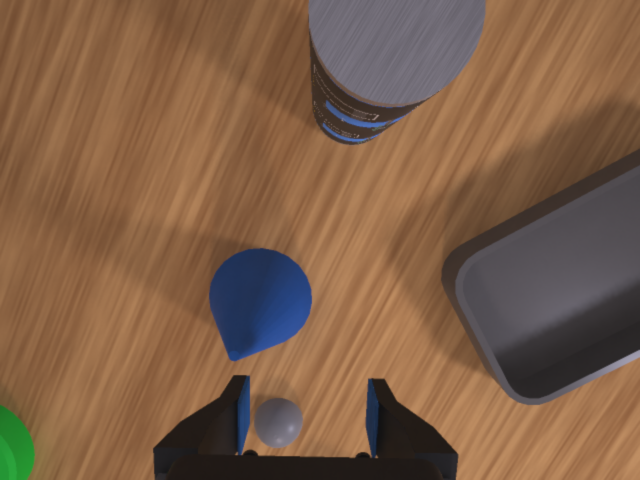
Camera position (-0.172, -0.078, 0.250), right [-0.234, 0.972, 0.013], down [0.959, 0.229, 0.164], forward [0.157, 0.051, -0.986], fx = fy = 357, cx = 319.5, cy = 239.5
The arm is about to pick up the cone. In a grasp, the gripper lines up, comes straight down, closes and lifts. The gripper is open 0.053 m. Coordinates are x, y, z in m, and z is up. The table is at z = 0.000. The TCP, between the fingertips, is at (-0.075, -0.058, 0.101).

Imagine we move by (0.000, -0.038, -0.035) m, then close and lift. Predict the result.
It's held firmly, and lifts cleanly.

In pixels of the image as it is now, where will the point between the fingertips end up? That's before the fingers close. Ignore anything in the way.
(242, 347)

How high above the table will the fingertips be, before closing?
0.067 m

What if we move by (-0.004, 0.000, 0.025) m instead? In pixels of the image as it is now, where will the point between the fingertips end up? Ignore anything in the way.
(310, 429)

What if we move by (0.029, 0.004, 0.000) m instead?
(301, 457)

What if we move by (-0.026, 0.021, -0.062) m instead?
(353, 309)

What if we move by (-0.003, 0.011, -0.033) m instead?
(330, 363)

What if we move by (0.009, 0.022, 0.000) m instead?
(349, 428)

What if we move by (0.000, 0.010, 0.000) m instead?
(330, 405)
